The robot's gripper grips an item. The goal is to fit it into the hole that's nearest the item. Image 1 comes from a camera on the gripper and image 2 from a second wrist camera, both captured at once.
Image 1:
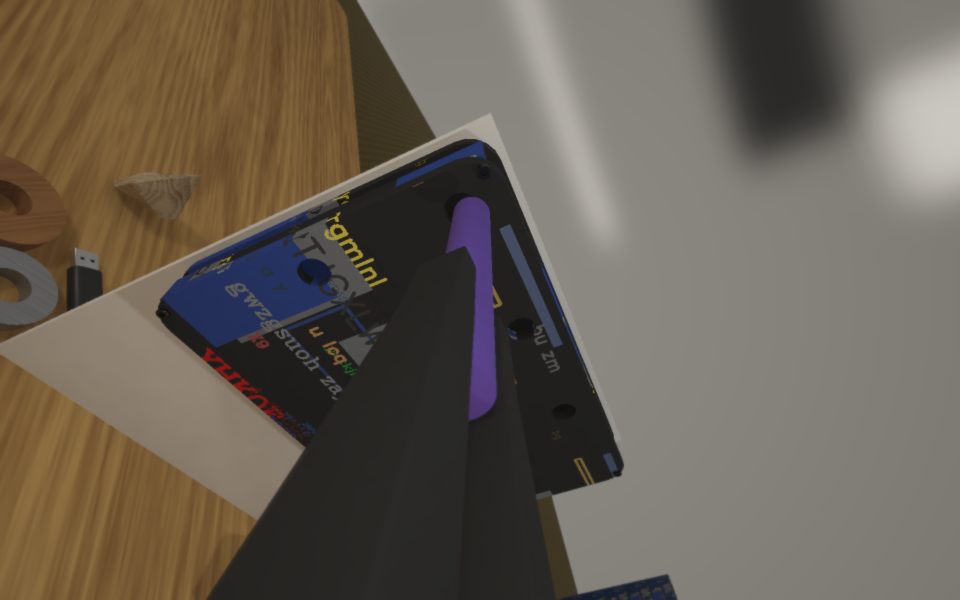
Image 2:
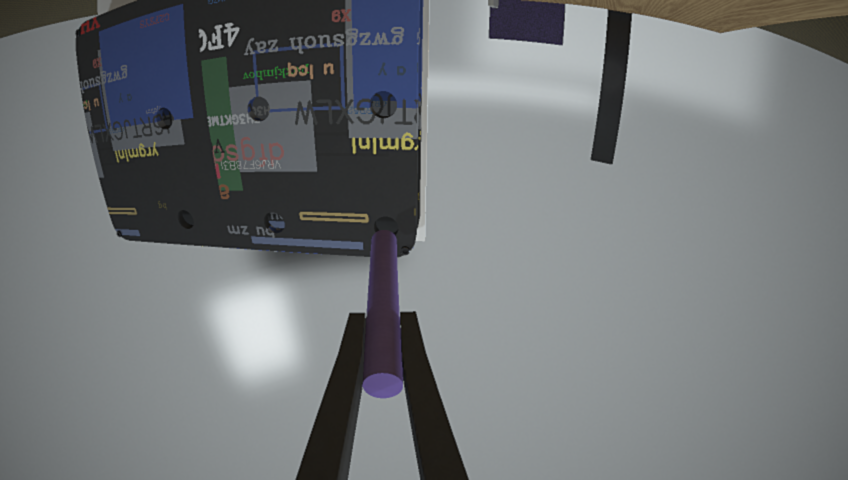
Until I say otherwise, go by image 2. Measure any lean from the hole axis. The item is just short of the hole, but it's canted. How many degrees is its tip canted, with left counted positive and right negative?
+8°
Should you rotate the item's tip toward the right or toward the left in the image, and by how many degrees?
Toward the right, 8°
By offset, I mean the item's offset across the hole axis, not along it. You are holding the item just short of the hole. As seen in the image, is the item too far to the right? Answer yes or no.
Yes
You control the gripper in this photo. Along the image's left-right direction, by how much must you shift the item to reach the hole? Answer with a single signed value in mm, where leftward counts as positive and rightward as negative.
+1.1 mm
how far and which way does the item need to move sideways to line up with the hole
1.1 mm left
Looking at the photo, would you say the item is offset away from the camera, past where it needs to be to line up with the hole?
Yes
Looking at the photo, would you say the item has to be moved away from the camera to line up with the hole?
No
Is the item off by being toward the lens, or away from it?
Away from the lens, 3.3 mm.
